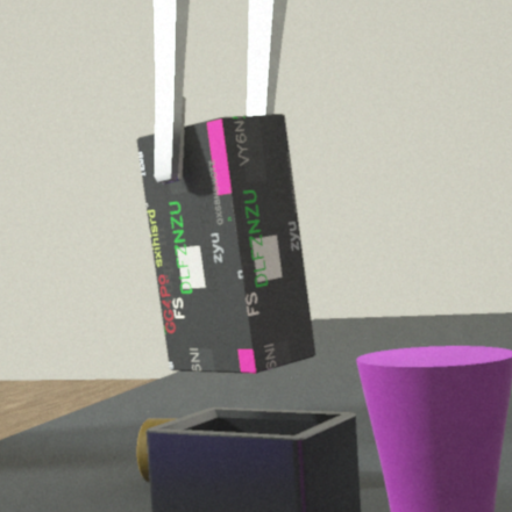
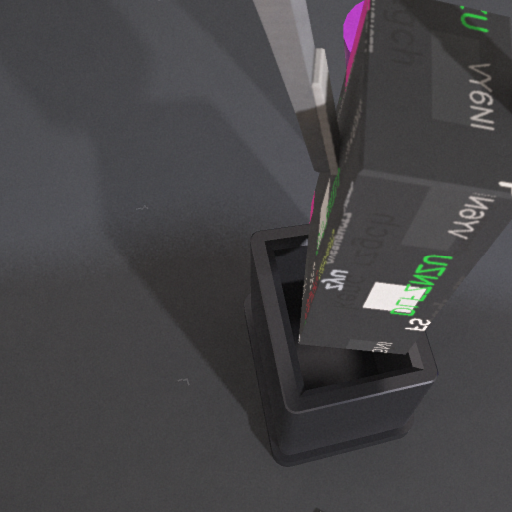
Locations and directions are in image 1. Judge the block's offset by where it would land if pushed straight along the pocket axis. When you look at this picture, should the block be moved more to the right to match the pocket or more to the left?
right
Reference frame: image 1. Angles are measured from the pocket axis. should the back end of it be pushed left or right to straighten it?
right
